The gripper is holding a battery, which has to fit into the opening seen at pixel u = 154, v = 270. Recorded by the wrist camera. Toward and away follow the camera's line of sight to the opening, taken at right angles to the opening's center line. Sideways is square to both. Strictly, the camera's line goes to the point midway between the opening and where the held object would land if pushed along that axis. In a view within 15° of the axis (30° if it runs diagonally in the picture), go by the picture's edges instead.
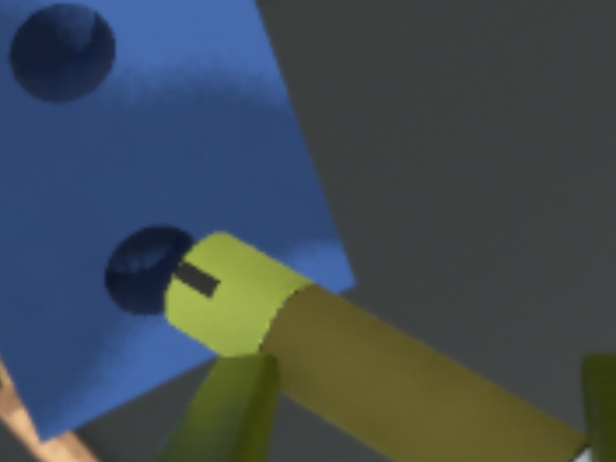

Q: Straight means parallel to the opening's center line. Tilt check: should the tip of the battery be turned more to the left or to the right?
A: right
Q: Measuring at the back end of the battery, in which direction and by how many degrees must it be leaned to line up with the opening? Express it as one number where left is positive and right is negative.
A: +24°
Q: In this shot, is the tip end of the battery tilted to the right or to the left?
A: It's tilted to the left.
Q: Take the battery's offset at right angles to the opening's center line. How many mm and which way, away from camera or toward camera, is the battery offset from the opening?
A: 9.8 mm toward the camera.
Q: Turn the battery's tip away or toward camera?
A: away
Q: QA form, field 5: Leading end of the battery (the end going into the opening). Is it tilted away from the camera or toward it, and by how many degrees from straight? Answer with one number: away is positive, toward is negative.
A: -25°
